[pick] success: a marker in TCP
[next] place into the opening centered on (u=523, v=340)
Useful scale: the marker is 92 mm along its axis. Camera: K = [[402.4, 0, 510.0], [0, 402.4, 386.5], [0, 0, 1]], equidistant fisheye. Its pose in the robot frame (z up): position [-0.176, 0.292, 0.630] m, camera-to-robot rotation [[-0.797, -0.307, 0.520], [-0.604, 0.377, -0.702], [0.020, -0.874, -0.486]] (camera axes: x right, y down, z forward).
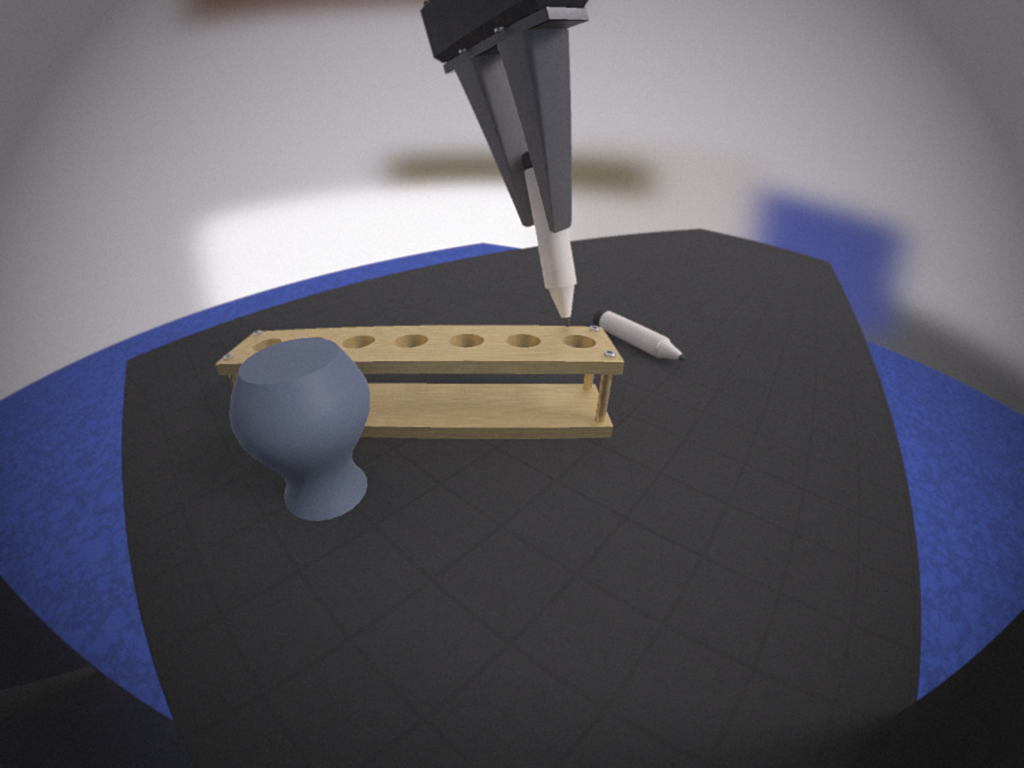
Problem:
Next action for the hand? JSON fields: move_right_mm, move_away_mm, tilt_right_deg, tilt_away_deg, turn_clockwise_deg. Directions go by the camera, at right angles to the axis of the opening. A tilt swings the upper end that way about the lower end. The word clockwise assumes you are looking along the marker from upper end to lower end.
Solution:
{"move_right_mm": -21.3, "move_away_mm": -21.7, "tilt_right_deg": 12, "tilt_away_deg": -9, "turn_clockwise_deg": 0}
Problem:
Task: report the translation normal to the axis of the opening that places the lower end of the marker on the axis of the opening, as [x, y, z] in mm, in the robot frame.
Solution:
[7.0, 29.5, 0.0]
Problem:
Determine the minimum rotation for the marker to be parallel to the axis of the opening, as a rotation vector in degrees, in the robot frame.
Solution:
[-1, -15, 0]
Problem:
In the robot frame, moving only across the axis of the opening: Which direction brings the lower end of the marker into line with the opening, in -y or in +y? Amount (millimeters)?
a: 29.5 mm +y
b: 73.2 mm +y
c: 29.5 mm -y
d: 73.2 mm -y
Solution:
a
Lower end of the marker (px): (567, 326)
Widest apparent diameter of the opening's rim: 35 px
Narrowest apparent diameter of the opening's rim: 13 px
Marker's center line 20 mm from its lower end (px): (561, 288)
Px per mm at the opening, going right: 2.1
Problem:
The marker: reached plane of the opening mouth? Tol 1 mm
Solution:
Yes
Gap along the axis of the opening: 0.4 mm
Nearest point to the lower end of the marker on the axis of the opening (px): (523, 339)
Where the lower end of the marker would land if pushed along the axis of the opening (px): (567, 327)
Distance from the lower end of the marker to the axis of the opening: 30.4 mm
